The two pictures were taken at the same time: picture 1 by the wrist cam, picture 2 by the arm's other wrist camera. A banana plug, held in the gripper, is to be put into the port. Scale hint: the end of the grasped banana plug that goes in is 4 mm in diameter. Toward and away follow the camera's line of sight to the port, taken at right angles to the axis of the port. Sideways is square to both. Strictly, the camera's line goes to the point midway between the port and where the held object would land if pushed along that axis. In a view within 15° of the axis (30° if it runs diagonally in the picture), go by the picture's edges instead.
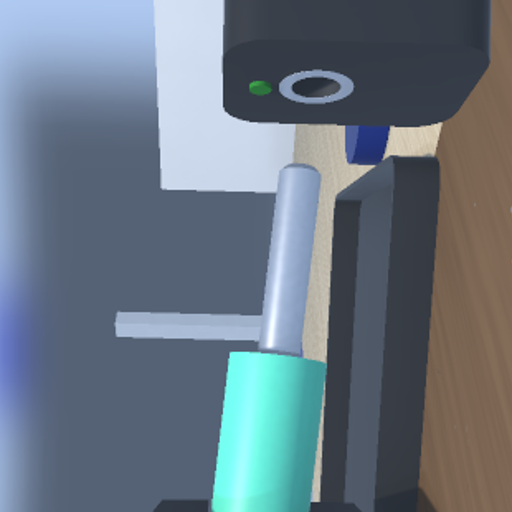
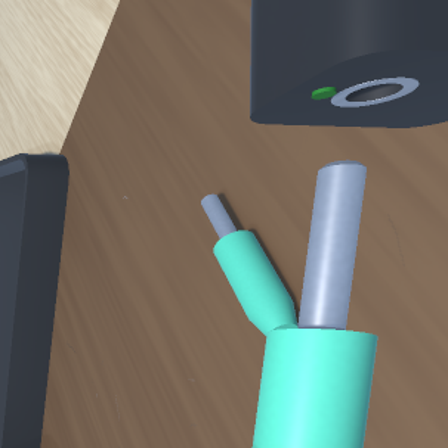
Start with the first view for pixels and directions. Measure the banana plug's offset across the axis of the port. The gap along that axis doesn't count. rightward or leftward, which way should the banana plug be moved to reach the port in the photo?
rightward

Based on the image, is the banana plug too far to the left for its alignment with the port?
Yes

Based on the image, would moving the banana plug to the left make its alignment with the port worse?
Yes

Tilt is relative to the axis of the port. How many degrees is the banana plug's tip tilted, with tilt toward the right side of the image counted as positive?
5.4°

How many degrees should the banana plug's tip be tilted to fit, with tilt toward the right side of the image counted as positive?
-5.4°

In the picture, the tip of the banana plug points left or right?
right

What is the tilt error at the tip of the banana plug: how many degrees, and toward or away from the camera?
1.6° toward the camera

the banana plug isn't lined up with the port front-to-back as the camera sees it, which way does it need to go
forward, toward the camera

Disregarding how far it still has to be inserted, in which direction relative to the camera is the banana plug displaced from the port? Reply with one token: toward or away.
away
